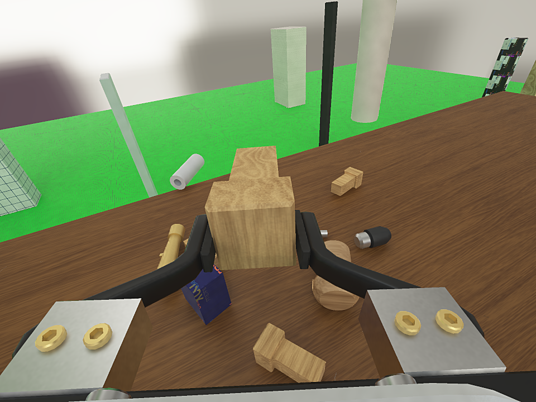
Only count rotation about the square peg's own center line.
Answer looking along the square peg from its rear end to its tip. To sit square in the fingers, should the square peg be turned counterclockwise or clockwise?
Clockwise
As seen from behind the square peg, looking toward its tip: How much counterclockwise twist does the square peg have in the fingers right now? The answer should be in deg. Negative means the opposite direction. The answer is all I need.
4
